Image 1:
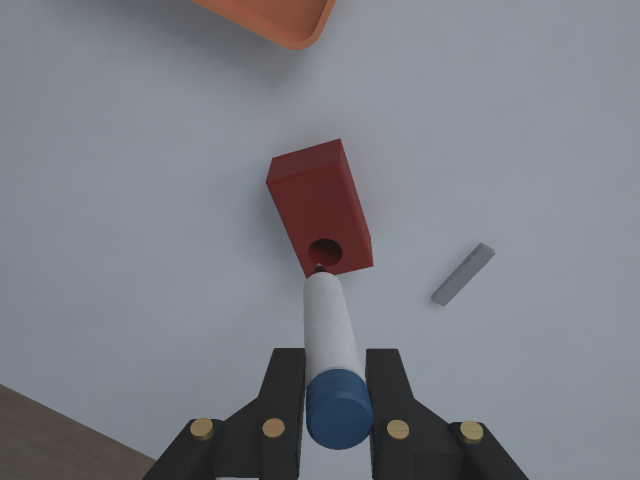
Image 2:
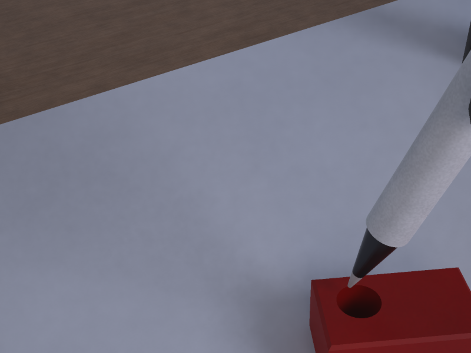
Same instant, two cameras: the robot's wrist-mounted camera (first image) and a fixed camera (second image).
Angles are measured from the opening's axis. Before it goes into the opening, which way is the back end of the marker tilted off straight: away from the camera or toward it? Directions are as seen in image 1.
The back end is tilted 19° toward the camera.
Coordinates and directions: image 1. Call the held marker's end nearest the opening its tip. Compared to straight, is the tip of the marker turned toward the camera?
No
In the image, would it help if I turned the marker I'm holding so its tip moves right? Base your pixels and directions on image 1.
Yes
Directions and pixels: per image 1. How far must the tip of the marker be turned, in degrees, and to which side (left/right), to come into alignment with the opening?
4 degrees, right
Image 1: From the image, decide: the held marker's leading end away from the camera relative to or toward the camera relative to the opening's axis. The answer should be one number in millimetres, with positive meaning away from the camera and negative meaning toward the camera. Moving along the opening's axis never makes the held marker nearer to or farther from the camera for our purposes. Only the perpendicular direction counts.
+3.8
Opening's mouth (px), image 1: (325, 252)
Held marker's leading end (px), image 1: (319, 264)
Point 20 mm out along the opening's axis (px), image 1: (324, 281)
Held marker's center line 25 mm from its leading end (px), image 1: (321, 284)
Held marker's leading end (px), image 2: (349, 286)
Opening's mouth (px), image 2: (358, 301)
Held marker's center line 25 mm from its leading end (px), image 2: (379, 241)
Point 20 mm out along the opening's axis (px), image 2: (363, 258)
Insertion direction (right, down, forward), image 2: [0.04, 0.81, 0.59]
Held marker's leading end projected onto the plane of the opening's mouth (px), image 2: (348, 294)
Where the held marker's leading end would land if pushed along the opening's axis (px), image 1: (319, 259)
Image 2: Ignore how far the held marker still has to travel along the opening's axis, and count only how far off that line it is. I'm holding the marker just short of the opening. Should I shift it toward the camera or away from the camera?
I should shift it toward the camera.
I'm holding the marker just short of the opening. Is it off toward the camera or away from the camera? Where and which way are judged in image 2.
It's off away from the camera.
